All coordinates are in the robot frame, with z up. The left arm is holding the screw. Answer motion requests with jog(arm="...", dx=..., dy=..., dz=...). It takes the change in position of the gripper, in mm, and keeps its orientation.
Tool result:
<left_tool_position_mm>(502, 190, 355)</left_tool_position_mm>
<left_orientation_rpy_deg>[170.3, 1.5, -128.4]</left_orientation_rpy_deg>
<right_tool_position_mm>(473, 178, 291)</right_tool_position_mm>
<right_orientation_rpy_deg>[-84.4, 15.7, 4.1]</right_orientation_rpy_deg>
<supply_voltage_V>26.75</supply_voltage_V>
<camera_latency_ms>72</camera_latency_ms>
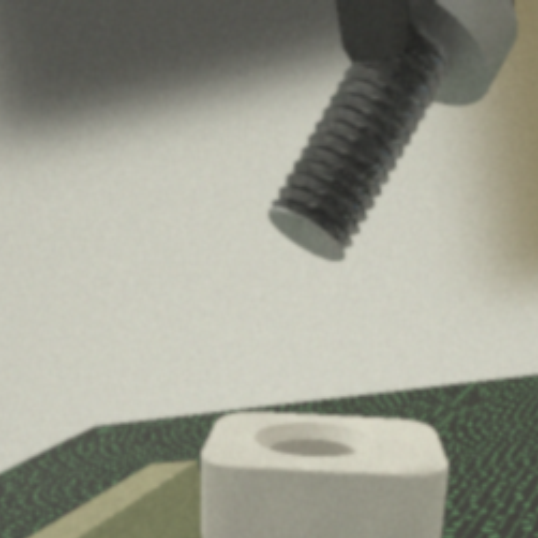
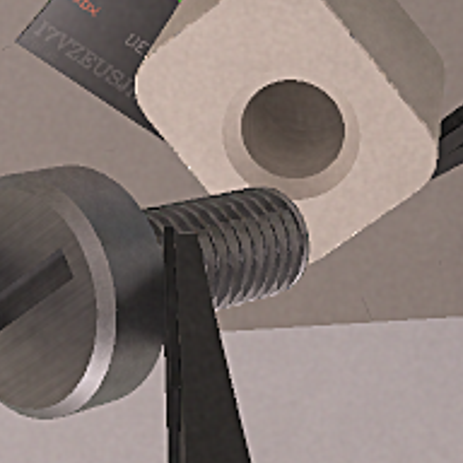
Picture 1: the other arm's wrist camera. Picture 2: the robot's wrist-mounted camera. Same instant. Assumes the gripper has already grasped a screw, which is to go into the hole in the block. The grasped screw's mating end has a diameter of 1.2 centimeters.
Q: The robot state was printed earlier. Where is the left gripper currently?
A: (502, 190, 355)
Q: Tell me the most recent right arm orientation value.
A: [-84.4, 15.7, 4.1]
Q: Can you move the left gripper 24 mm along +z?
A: jog(arm="left", dx=0, dy=0, dz=24)
